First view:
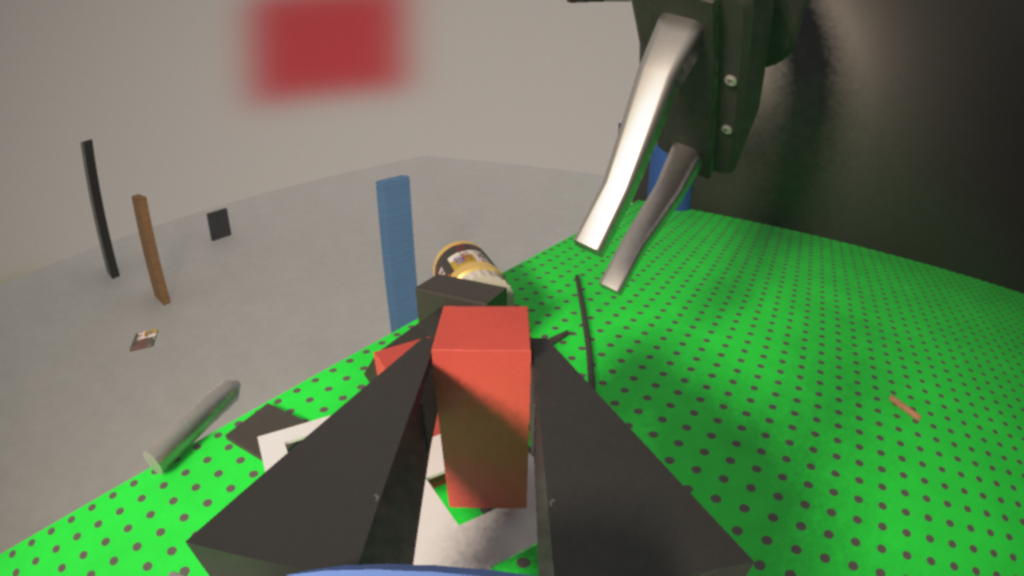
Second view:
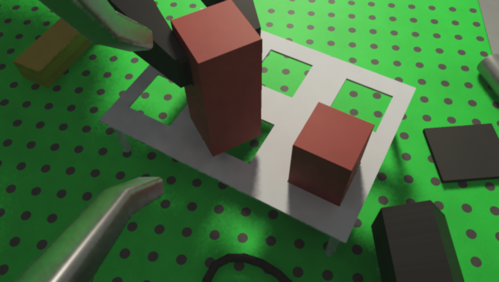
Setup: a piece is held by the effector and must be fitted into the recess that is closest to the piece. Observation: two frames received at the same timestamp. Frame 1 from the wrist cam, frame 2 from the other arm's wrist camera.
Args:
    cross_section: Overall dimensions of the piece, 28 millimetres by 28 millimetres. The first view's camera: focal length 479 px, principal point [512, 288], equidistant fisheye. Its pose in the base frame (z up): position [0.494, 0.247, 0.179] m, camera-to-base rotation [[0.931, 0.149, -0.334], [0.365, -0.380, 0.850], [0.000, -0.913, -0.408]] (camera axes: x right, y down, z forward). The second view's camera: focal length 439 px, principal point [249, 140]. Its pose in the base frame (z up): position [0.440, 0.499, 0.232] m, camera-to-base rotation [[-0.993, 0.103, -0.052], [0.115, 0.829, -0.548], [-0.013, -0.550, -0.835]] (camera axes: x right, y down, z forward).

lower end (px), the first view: [489, 481]
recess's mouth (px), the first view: [473, 487]
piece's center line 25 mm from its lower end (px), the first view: [487, 433]
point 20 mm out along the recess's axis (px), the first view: [470, 451]
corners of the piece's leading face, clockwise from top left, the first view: [456, 455], [525, 456], [526, 508], [449, 507]
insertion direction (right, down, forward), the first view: [0.00, 0.91, 0.41]
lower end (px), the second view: [225, 126]
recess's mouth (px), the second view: [239, 133]
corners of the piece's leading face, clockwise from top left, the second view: [190, 118], [236, 99], [260, 135], [212, 157]
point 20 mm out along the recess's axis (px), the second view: [238, 111]
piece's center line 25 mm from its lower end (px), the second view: [222, 97]
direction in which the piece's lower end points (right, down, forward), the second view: [0.01, 0.55, 0.83]
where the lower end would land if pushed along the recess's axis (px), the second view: [226, 134]
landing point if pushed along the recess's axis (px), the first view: [489, 492]

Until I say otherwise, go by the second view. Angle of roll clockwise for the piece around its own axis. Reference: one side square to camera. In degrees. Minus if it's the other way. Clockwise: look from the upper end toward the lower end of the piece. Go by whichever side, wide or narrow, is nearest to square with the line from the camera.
-21.5

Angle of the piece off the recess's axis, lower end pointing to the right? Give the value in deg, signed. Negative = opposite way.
0.0

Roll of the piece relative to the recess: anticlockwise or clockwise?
clockwise

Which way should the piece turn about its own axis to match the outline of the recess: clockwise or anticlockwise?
anticlockwise
